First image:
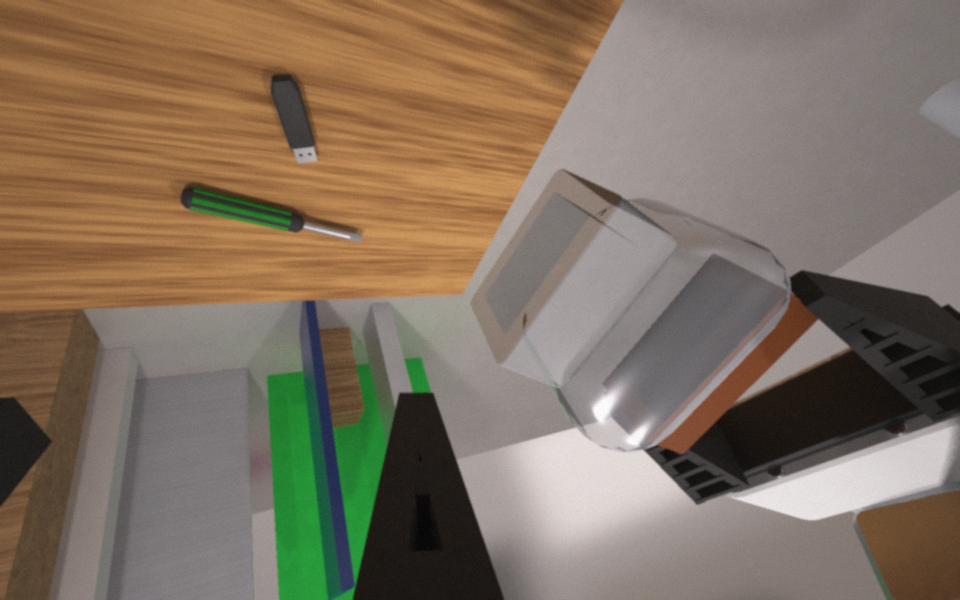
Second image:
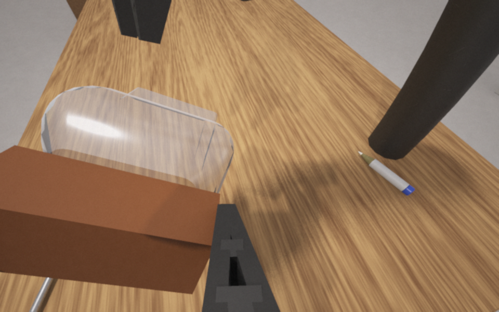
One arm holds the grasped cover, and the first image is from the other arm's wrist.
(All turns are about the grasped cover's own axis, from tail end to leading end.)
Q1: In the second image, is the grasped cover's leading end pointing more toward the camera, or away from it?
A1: away
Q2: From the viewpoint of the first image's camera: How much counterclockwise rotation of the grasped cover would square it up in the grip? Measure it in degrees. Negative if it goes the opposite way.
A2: -19
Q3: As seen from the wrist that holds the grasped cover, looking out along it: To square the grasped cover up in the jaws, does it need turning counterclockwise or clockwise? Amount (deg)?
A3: counterclockwise, 19°
